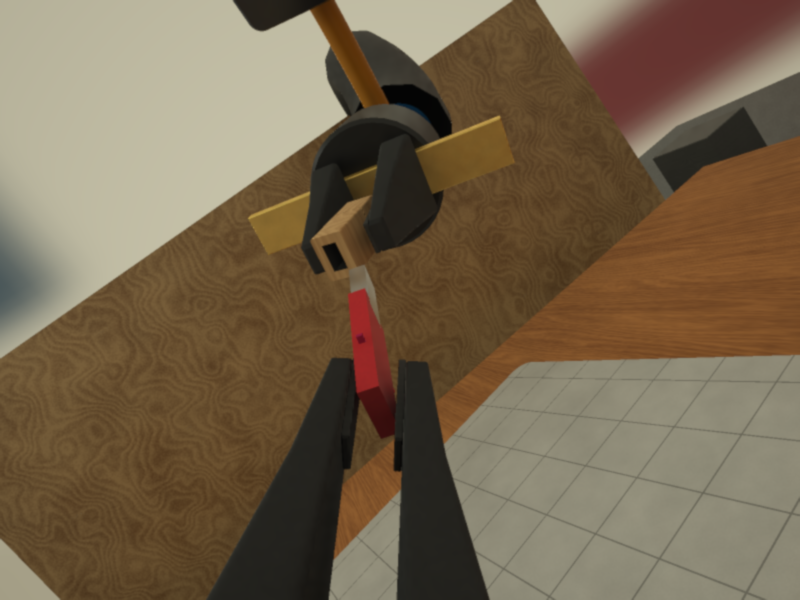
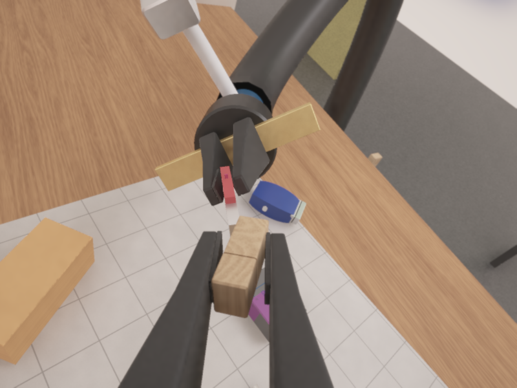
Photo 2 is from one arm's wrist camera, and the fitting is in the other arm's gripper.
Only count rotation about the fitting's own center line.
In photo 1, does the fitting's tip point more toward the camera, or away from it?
away
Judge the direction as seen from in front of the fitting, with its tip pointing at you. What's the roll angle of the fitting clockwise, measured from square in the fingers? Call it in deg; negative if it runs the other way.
19
